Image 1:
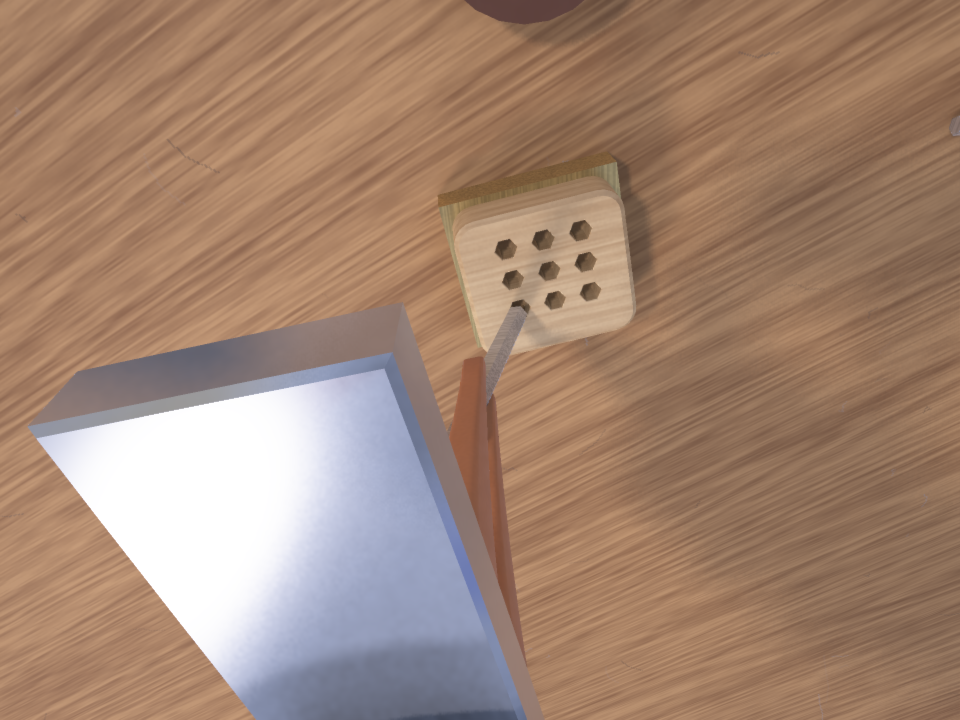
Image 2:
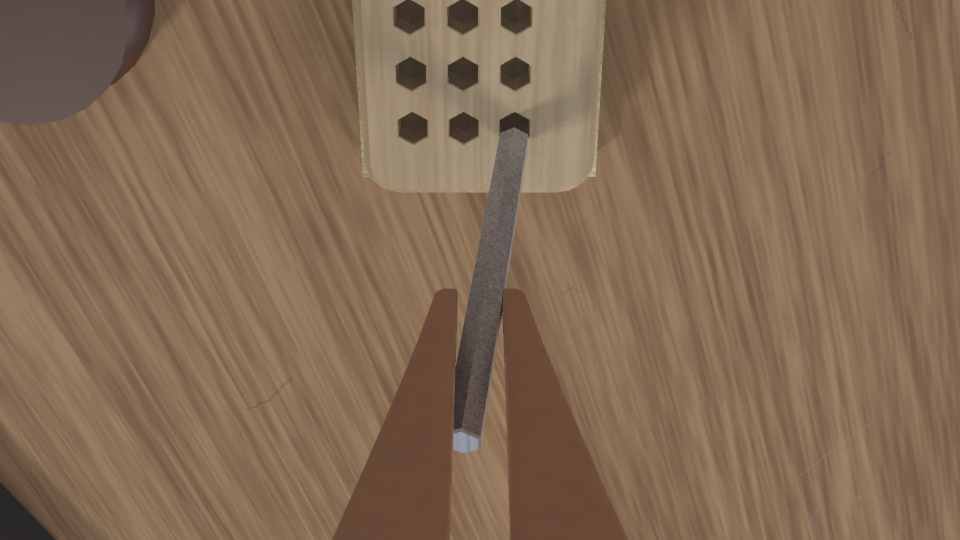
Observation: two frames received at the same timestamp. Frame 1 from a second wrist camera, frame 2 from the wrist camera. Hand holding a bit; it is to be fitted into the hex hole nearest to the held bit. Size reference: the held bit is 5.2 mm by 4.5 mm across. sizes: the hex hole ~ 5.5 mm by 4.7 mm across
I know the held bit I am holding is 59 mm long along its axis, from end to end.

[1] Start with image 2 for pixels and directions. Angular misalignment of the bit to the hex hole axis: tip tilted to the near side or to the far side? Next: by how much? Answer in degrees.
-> Near side, 16.2 degrees

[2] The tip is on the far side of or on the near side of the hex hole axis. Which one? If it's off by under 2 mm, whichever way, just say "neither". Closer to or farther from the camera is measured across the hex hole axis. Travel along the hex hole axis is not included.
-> neither

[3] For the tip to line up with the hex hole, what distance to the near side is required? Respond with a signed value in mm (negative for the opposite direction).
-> 0.9

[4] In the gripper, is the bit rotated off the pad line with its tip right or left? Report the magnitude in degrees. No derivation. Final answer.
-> Right, 7.5 degrees

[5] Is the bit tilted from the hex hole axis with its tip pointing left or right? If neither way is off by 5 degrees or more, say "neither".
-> Right

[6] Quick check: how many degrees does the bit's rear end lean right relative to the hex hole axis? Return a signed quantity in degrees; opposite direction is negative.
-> -9.1
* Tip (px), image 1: (517, 314)
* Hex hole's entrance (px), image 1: (519, 309)
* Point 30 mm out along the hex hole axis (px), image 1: (537, 375)
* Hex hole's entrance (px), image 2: (514, 128)
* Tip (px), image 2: (514, 139)
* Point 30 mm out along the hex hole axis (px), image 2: (521, 206)
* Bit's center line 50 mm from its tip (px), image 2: (471, 385)
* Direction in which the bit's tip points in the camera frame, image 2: [0.13, -0.71, 0.69]
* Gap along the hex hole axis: 2.4 mm
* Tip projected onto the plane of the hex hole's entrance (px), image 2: (513, 133)
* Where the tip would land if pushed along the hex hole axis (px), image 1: (516, 309)
